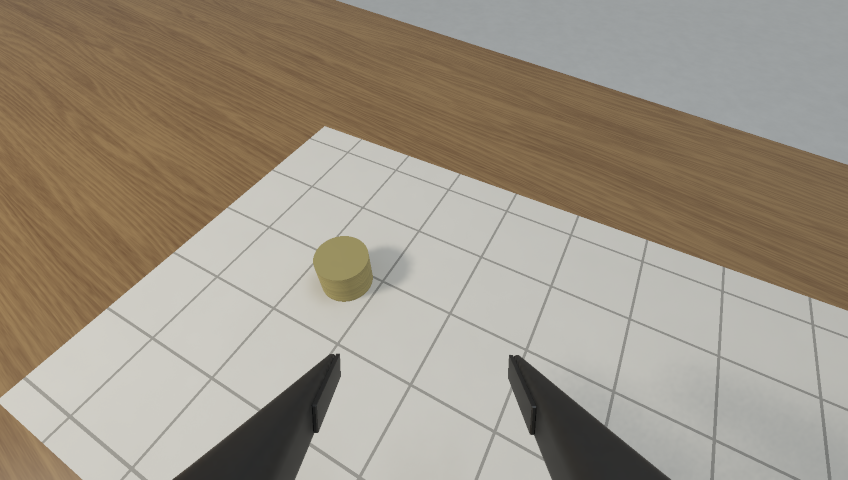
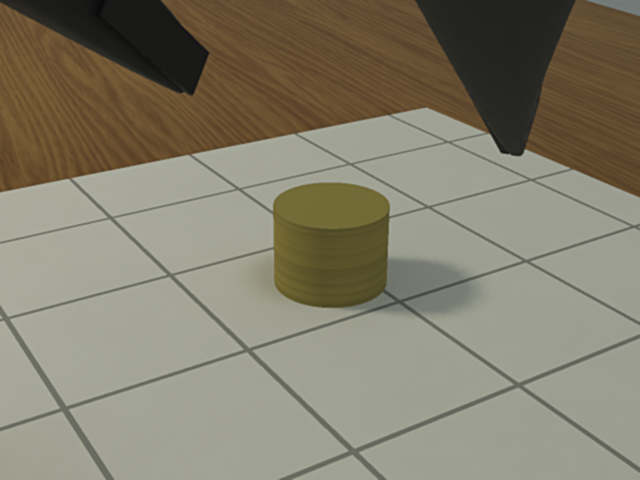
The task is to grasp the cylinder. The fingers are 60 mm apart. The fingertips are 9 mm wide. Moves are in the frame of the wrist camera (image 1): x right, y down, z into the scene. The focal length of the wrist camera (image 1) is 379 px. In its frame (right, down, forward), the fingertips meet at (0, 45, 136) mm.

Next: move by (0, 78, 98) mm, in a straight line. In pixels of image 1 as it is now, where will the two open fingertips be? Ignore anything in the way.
(375, 439) and (472, 440)

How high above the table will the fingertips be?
-30 mm

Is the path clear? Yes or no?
No

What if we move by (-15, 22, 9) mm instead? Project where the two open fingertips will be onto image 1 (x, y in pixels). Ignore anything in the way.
(306, 413) and (462, 414)

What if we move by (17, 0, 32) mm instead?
(394, 341) and (530, 342)

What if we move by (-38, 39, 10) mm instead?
(246, 457) and (402, 458)

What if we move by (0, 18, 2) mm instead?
(341, 412) and (506, 413)
